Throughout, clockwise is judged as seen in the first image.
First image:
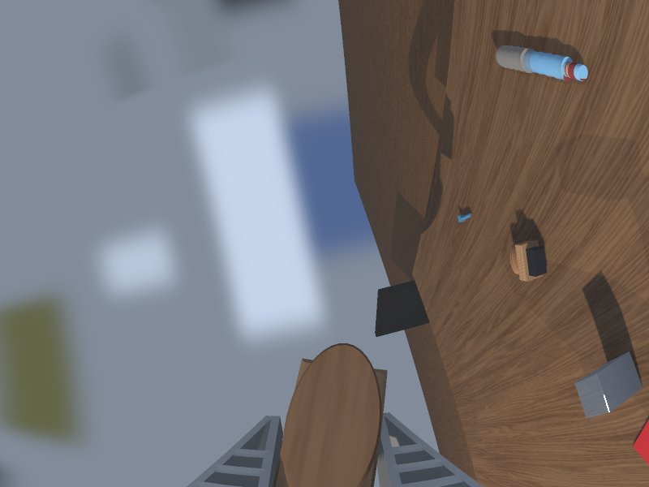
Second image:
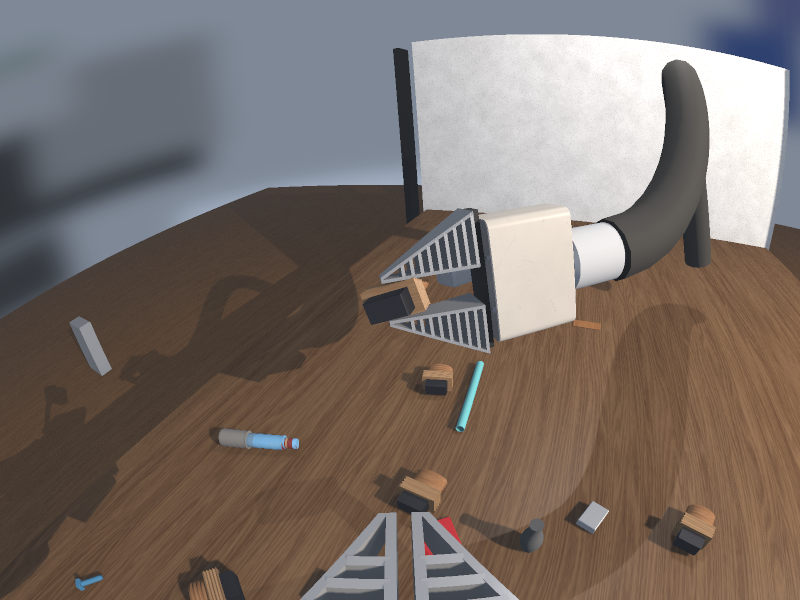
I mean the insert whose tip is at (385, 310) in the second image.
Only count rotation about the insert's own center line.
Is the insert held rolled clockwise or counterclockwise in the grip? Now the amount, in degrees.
11.2 deg clockwise

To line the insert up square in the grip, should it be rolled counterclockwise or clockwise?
counterclockwise

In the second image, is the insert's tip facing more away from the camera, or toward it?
toward
